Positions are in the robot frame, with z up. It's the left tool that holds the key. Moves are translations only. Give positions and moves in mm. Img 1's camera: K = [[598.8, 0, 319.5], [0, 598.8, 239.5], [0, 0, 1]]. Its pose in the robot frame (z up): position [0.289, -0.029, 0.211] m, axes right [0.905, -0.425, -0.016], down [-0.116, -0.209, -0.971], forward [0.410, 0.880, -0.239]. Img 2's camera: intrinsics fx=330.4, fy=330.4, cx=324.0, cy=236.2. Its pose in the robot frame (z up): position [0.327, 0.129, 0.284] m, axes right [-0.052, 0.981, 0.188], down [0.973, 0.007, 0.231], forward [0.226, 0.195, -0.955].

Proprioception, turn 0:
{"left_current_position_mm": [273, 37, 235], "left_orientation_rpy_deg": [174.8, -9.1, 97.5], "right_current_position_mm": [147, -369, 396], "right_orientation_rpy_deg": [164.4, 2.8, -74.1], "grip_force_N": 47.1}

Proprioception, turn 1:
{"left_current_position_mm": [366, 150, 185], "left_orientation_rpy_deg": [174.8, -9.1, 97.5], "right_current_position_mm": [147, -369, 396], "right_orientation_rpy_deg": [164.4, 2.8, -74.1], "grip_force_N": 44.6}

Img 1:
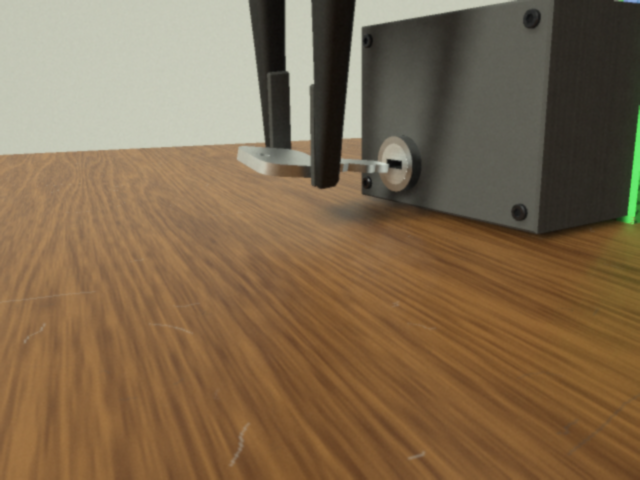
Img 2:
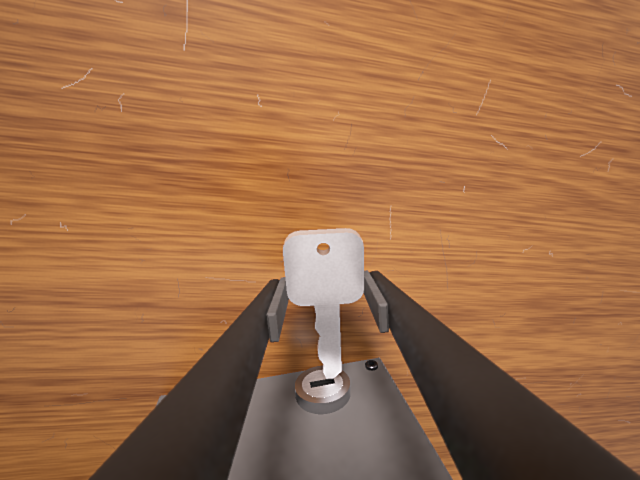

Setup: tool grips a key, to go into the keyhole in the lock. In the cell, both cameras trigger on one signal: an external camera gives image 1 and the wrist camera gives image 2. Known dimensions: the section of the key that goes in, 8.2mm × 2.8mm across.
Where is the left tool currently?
[366, 150, 185]

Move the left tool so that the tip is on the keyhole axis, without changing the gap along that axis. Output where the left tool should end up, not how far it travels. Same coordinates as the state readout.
[366, 147, 186]
